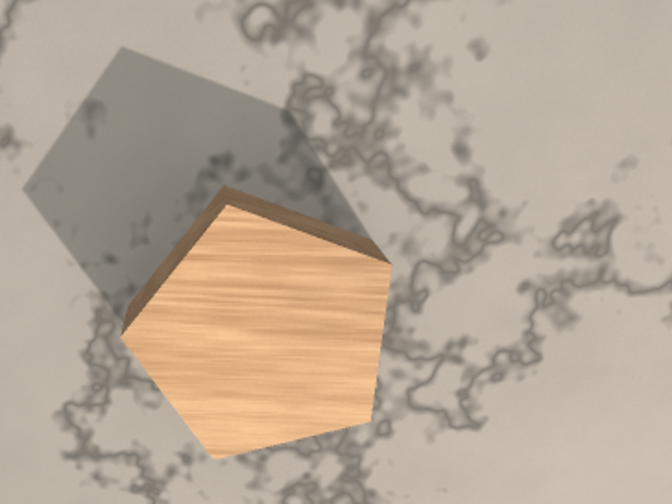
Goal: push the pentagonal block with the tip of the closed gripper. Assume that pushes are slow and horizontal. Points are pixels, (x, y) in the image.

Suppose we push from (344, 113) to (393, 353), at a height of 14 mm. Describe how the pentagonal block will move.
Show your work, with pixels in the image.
In the image, it goes mostly down.
The center of mass is at (260, 325).
The push's line passes right of the center of mass.
Pushing down, right of the center of mass, turns it clockwise.
Answer: It slides, and turns clockwise by about 45° (seen from above).
